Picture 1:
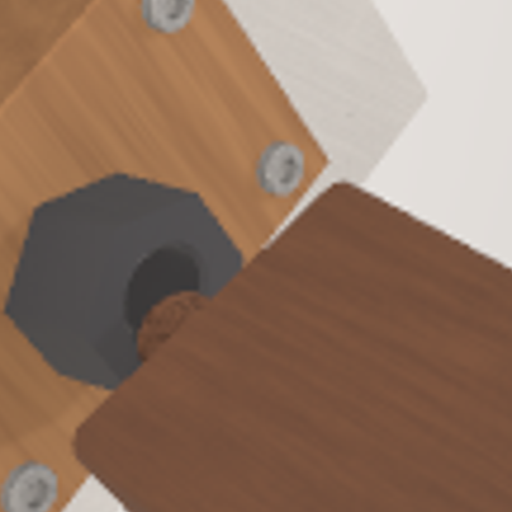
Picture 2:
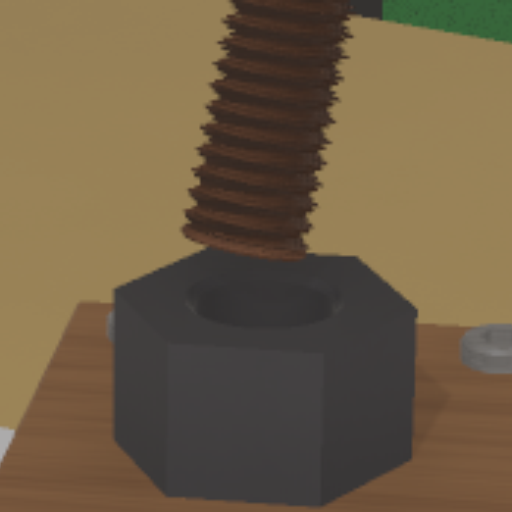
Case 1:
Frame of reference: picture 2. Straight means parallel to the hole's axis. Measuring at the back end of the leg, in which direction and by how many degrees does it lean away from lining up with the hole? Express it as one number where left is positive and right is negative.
-11°
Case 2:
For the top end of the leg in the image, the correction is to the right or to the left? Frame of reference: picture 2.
left
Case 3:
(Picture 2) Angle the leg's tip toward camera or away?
away
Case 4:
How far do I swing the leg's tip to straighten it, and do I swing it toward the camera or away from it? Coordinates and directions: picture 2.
13°, away from the camera
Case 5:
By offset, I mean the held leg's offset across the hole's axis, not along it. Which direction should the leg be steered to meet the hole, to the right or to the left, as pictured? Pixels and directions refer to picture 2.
It should be steered to the right.
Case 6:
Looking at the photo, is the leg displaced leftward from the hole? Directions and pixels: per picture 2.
Yes
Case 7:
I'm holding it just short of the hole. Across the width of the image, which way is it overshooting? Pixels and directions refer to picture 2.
To the left.
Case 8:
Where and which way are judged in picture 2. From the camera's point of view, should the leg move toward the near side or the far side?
Toward the near side.
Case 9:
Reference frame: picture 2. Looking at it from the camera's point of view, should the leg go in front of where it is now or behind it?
front
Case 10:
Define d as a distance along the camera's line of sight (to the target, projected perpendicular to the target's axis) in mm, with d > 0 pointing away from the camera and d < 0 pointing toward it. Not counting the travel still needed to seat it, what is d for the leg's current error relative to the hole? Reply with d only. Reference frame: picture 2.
2.6
